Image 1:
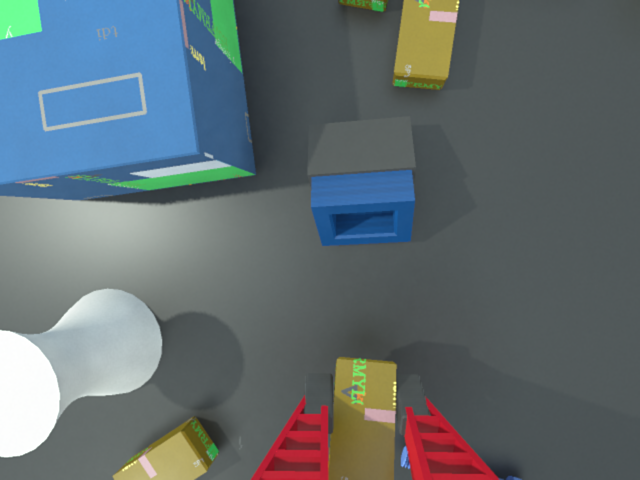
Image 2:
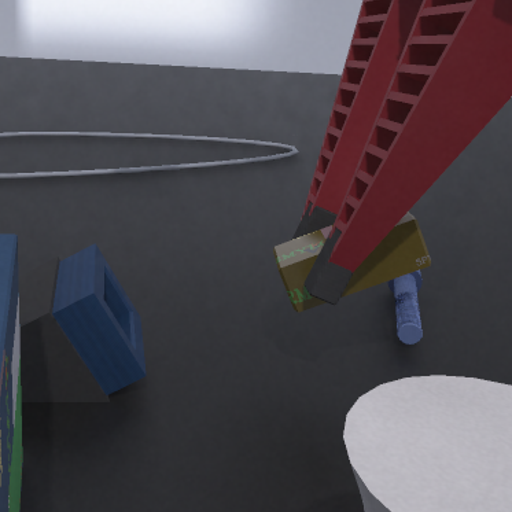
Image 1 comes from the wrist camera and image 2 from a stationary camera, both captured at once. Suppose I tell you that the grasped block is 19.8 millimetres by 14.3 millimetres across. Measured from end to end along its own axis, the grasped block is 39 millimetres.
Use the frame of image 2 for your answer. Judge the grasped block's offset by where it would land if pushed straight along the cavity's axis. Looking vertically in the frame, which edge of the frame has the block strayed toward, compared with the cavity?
The bottom edge
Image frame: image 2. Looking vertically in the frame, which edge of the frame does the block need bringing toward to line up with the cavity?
The top edge
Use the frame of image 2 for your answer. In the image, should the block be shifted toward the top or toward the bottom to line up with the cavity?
Toward the top
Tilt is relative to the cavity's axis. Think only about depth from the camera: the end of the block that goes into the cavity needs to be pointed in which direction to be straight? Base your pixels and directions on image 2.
Toward the camera
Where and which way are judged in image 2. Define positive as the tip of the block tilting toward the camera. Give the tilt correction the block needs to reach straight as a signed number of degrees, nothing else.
3
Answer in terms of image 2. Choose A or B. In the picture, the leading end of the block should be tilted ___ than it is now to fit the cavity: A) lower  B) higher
A
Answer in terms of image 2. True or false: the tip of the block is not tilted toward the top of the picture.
False
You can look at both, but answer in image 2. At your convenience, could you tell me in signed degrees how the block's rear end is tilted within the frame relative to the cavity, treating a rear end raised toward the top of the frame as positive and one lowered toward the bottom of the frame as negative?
-6°
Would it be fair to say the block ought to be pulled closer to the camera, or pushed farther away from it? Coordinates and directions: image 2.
pulled
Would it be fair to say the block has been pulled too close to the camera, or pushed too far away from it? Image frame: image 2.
pushed
